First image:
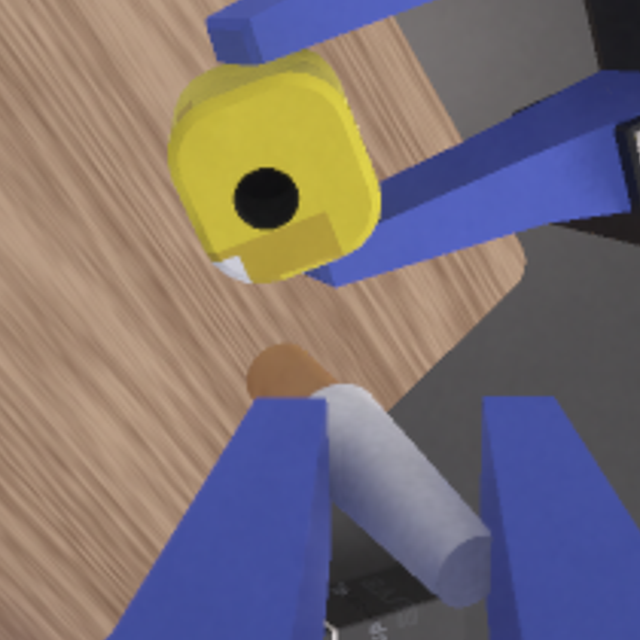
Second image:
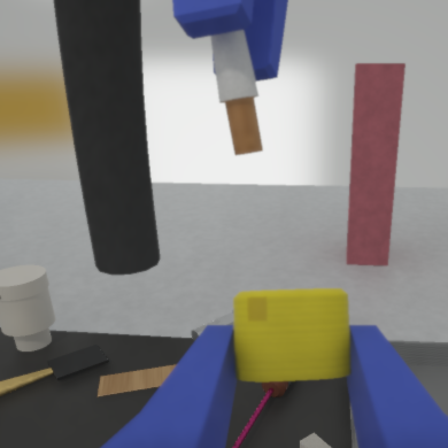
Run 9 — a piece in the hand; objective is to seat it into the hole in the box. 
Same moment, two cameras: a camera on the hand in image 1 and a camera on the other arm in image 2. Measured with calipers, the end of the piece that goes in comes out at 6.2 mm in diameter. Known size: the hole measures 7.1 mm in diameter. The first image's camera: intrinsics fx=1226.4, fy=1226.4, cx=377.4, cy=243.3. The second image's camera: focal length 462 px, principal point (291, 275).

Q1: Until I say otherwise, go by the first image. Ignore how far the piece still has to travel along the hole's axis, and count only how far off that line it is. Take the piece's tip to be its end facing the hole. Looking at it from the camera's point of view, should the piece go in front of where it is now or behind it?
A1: front
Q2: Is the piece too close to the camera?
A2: No.
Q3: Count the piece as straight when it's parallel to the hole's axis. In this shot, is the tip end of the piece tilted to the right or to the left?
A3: It's tilted to the left.
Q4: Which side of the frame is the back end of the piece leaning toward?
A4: Right
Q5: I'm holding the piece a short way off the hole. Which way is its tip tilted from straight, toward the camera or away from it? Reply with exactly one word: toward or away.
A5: toward
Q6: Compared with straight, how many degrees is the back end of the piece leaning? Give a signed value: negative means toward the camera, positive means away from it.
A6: +3°
